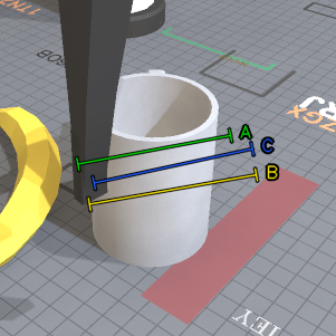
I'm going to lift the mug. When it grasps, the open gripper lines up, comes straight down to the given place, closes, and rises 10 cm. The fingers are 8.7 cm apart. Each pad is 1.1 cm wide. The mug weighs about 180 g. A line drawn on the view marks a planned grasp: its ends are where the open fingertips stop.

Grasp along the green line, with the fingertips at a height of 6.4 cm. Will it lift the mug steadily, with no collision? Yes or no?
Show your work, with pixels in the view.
Open fingertips: [77, 164] and [230, 135]
Way in: clear.
The fingers overlap it by 2.2 cm from their tips.
Width at the pads: 6.8 cm
Once gripped, the pads press on it head-on.
Weight: about 180 g
Center of mass: [151, 169], 1.7 cm horizontally from the middle of where it's gripped
The pads can hold that.
Answer: Yes
